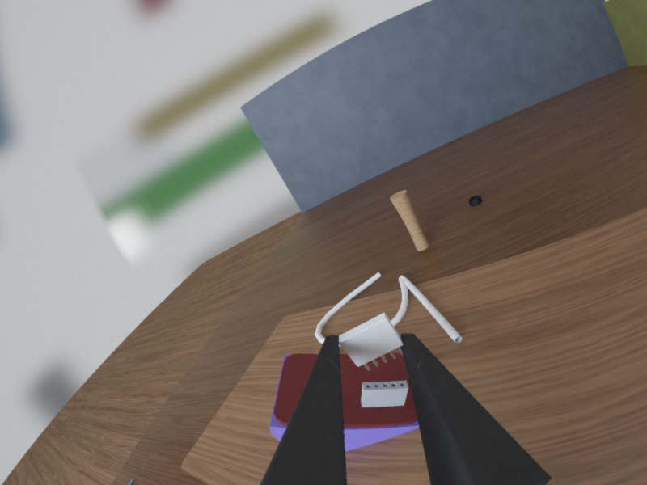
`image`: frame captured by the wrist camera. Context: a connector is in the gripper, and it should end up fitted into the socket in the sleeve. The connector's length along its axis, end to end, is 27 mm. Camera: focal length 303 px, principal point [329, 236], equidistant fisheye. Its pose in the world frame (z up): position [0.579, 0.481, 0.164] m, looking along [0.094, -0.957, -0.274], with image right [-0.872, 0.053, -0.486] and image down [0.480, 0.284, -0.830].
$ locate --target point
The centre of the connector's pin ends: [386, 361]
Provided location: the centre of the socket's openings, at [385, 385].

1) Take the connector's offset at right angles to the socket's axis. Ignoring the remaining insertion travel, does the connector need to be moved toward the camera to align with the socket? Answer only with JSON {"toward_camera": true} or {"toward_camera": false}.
{"toward_camera": false}

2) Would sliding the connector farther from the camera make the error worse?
No

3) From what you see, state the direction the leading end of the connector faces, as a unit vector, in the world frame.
[-0.05, 0.00, -1.00]

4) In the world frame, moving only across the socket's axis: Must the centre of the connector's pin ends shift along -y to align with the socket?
yes

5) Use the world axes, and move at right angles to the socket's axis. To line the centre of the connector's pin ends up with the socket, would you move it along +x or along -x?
-x

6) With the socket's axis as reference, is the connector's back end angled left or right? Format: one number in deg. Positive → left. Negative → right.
31

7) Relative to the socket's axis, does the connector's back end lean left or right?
left

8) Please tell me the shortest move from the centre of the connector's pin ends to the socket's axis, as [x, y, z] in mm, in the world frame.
[-3.3, -5.8, -1.6]

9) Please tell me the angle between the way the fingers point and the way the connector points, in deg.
90

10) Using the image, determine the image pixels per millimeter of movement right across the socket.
1.7

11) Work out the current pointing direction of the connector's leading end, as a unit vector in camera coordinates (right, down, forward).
[0.53, 0.80, 0.26]

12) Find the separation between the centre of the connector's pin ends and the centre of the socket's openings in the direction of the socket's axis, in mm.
25.6

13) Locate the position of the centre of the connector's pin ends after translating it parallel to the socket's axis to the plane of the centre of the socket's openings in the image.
[381, 392]
